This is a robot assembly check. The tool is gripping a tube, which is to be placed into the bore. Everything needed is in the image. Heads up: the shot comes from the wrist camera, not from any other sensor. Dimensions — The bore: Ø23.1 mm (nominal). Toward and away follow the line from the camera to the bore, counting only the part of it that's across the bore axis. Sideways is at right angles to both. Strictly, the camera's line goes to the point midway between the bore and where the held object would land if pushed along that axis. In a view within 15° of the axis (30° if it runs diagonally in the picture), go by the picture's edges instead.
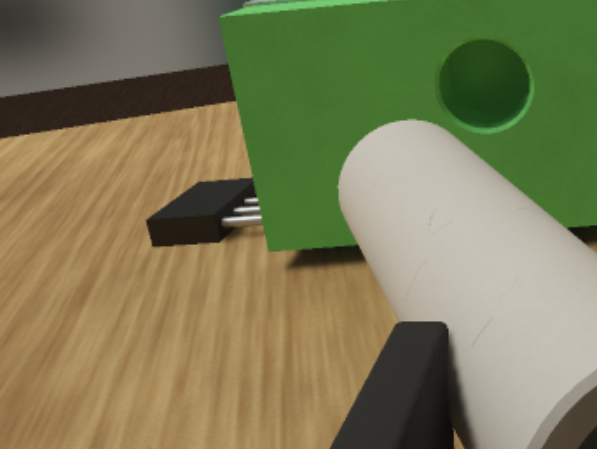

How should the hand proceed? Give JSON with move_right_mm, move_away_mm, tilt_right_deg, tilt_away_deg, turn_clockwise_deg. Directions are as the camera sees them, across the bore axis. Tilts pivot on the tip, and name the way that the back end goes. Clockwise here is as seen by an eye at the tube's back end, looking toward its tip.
{"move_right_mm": 4.0, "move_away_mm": -3.1, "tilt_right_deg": -21, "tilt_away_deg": 14, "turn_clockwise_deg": 0}

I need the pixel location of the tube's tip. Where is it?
(407, 186)

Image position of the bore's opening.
(484, 85)

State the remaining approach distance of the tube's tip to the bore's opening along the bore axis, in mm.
Hard to tell from nearly end-on: about 62 to 83 mm. A side view would settle it.

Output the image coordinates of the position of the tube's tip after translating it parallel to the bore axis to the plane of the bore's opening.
(464, 88)

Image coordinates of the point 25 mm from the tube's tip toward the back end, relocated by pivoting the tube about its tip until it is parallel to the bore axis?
(370, 249)
